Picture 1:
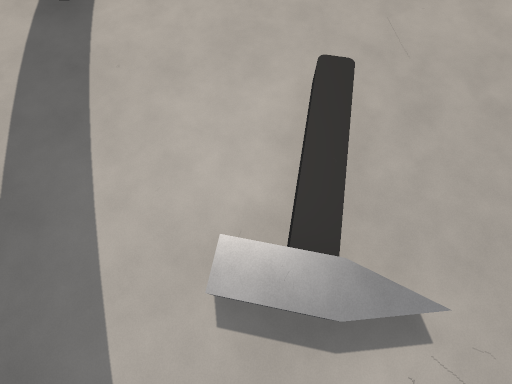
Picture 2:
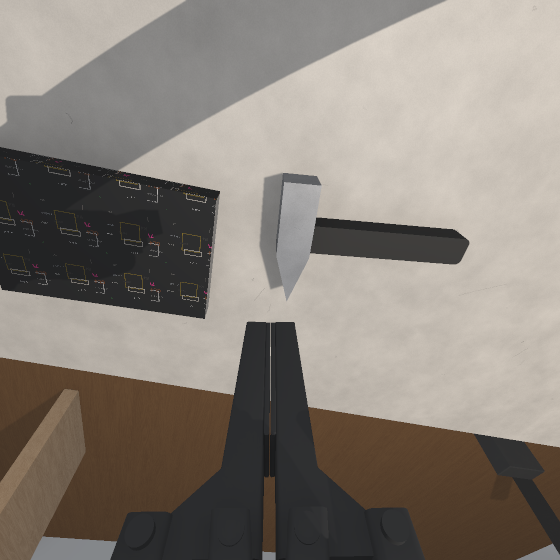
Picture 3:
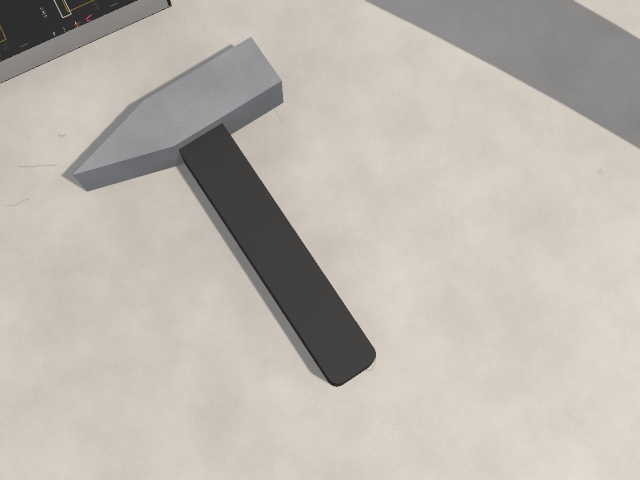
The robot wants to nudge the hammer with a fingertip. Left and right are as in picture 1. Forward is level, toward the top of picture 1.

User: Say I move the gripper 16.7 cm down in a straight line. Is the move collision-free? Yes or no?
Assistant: Yes
